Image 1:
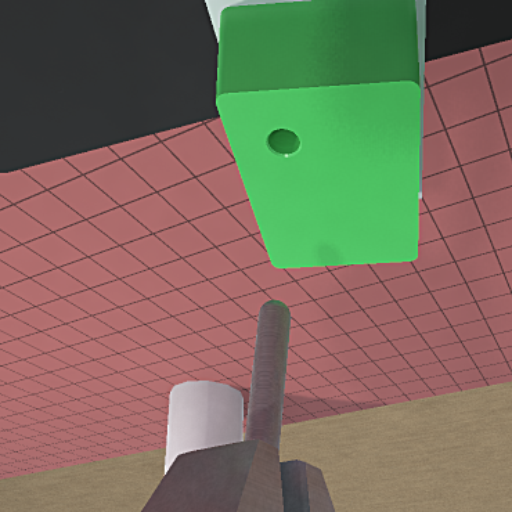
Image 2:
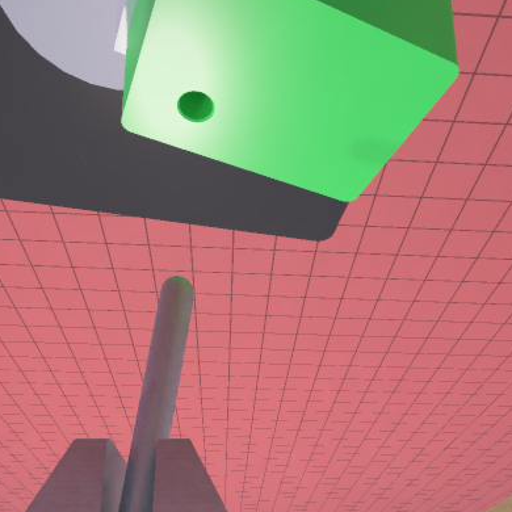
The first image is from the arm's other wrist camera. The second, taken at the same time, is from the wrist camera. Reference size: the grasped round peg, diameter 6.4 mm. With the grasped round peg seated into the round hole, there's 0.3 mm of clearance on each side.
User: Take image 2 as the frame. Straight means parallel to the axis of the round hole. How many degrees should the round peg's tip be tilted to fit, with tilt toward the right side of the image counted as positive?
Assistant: -7°
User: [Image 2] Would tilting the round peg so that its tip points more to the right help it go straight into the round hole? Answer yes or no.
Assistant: no
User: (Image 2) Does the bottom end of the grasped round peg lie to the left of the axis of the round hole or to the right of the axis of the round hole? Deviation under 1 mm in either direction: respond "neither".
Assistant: left
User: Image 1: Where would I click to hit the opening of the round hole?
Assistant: (284, 143)
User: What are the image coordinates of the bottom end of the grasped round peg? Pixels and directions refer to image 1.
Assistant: (276, 303)
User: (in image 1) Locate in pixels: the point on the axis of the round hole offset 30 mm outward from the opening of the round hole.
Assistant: (281, 261)
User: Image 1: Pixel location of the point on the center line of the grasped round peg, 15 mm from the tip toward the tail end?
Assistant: (269, 367)
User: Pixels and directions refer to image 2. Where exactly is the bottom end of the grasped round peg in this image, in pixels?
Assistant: (180, 279)
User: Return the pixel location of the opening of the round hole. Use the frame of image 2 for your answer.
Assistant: (195, 107)
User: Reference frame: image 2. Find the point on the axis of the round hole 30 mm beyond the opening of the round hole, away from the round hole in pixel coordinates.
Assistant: (192, 230)
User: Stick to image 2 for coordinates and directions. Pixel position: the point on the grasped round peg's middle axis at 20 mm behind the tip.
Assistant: (162, 374)
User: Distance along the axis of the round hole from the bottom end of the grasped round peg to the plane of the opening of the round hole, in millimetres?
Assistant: 40.9 mm
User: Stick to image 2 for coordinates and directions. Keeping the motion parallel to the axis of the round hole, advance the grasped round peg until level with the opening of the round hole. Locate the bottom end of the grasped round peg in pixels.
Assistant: (186, 106)
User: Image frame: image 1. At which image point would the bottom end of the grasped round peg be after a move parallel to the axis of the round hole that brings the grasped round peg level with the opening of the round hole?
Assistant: (279, 136)
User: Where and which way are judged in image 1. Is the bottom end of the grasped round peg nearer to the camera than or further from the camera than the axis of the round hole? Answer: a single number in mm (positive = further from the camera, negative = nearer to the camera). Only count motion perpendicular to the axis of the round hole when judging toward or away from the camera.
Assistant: -1.7
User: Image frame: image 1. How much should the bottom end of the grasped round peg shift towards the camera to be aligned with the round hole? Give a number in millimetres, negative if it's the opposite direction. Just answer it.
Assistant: -1.7
